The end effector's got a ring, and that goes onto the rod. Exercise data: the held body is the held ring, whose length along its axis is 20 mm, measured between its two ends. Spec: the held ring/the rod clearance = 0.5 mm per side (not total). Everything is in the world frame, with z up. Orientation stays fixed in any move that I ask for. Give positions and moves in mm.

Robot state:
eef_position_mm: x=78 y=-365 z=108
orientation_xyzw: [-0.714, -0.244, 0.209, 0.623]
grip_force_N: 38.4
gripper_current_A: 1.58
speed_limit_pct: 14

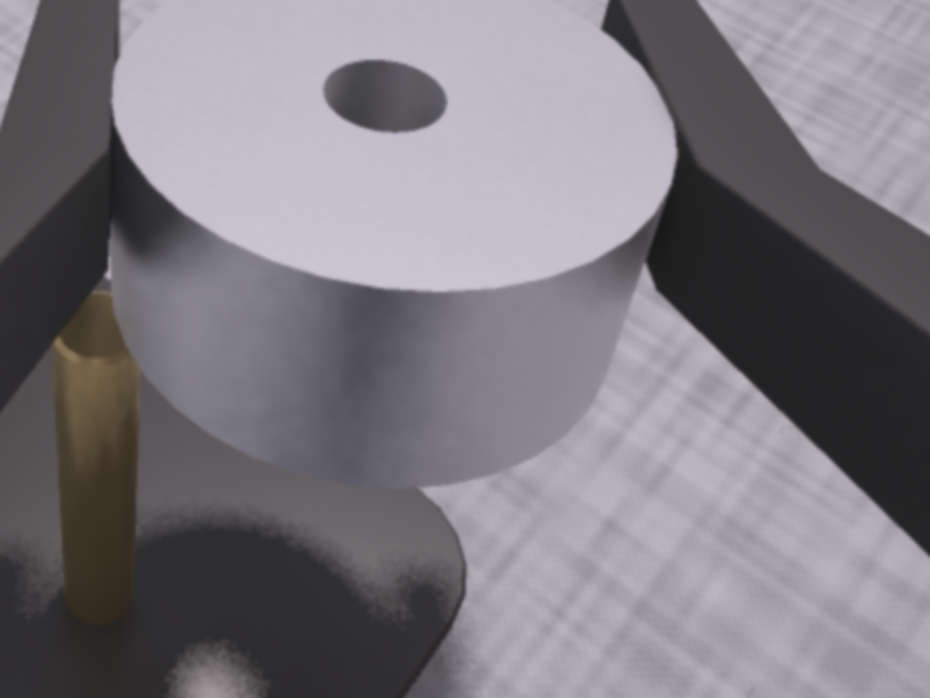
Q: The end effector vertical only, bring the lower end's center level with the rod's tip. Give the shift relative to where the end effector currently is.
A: x=0 y=0 z=-6
